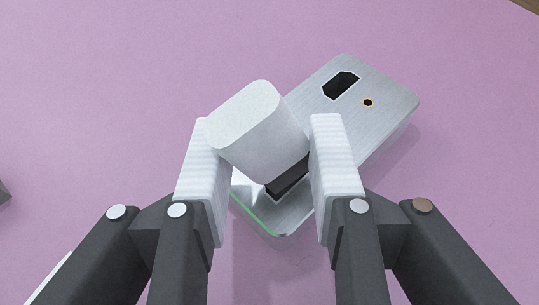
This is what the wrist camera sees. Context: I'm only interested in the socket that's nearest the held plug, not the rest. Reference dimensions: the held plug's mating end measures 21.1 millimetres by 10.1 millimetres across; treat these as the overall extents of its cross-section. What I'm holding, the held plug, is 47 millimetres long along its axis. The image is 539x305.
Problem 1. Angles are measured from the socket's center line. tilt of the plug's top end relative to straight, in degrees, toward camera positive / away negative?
+8°

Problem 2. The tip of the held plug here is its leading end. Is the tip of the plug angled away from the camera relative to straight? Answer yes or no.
yes

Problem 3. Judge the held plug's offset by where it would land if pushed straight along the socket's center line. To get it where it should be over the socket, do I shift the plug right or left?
left

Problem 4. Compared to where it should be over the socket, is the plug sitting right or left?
right

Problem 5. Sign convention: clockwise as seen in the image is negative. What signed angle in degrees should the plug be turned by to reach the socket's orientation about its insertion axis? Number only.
15

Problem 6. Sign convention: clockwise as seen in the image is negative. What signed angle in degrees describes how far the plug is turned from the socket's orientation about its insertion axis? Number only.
-15

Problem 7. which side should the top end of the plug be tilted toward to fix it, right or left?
right
